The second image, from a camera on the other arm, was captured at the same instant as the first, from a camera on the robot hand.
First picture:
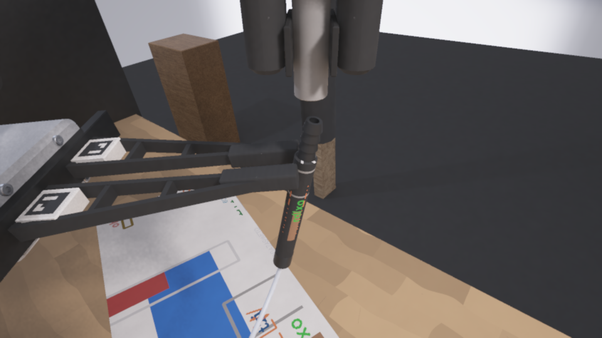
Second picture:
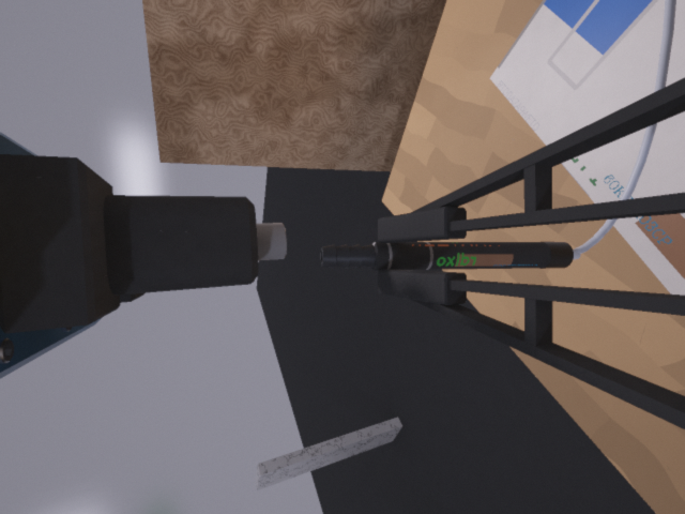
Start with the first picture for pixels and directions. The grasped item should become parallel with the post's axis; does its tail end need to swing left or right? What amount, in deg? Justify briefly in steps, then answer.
Leading end at [310, 94]
20 mm back along its center line: [311, 33]
If it were straight, that would be at [323, 35]
The difference has a component of 12.3 px left
At about 3.27 px/mm, that's 12.3 / 3.27 = 3.8 mm
Its tail end leans asin(3.8 / 20) = 11° that way, so its leading end points right
Answer: Right, 11°

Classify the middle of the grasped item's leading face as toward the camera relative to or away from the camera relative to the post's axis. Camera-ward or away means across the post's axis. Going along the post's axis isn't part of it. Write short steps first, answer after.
The first picture: leading end at [310, 94], post at [314, 120]
The second picture: leading end at [282, 241], post at [321, 256]
Let g be the gap along the axis, d the offset away from the first picture's camera, and s the offset to the right in the first picture
s ≈ -3.3 mm
In the first picture it looks 8.4 mm out along the axis: 0.86 g + 0.51 d + 0.01 s = 8.4
In the second picture it looks -5.0 mm across the axis (down is positive): 0.99 d - 0.1 s = -5.0
Solving: g = 13.0 mm, d = -5.4 mm
Answer: Toward

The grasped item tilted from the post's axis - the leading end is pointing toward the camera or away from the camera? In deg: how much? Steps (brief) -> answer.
If it were straight, the grasped item would be seen about 64° from end-on
It's seen about 66° from end-on
Its tail end leans 66 - 64 = 2° away from the camera, so its leading end points toward the camera
Answer: Toward, 2°

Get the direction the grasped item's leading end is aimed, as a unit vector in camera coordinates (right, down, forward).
[0.00, 0.79, 0.62]

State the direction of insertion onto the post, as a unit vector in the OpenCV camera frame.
[-0.18, 0.74, 0.64]

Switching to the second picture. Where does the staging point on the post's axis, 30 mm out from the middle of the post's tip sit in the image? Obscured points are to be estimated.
[227, 257]

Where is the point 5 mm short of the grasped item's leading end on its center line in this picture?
[266, 241]

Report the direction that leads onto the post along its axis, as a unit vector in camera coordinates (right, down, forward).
[0.98, -0.01, 0.20]

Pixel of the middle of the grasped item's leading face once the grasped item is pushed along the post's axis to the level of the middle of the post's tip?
[323, 241]

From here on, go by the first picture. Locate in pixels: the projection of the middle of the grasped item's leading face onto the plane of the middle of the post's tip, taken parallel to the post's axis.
[304, 125]
